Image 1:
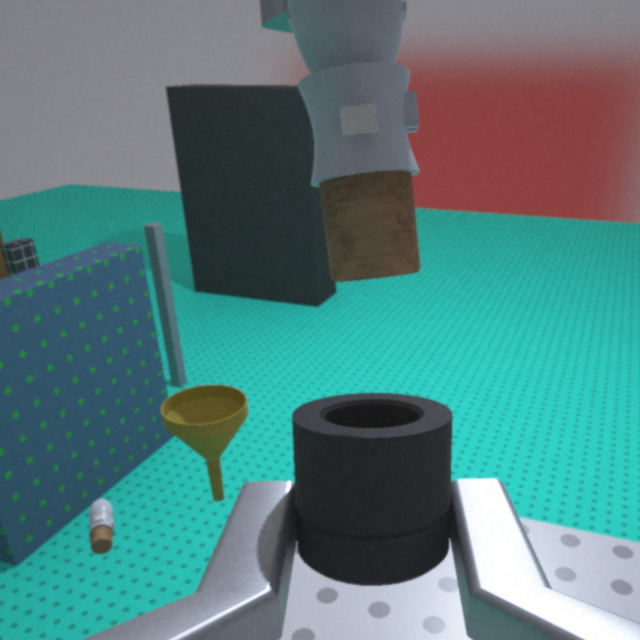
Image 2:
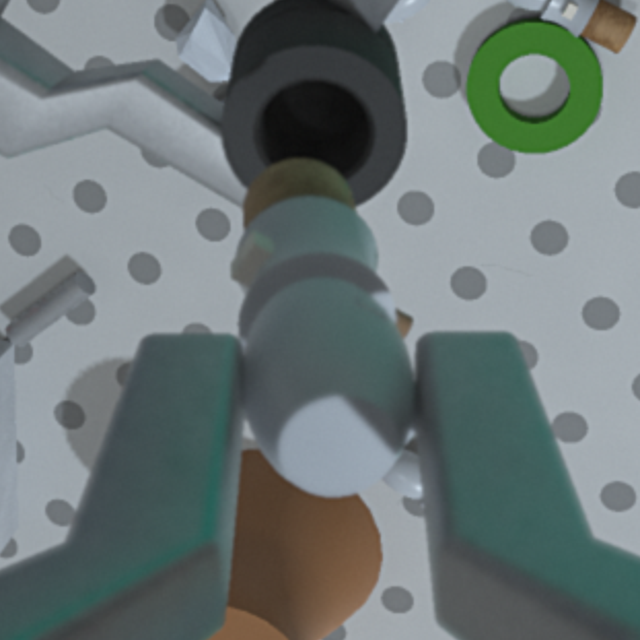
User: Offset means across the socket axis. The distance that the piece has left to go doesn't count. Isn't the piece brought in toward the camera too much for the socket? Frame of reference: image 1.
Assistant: Yes
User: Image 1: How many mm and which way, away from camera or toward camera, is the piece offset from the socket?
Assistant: 1.6 mm toward the camera.
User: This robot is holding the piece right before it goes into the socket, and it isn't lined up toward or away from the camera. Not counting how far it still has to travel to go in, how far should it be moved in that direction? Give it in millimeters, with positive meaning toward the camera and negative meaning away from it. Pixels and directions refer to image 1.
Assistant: -1.6 mm
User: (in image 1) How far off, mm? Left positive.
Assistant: -0.8 mm
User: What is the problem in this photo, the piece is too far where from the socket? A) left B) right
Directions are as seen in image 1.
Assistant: B
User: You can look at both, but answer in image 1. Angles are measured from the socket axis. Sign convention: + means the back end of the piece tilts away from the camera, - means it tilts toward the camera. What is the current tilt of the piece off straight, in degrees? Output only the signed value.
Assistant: +2
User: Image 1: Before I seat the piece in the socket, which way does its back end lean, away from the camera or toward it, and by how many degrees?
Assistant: Away from the camera, by 2 degrees.
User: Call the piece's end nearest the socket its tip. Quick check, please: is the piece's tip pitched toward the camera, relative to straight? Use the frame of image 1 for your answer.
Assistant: Yes
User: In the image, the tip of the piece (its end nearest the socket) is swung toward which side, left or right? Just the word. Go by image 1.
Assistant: right
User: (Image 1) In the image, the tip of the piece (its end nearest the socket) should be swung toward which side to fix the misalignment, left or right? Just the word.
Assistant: left
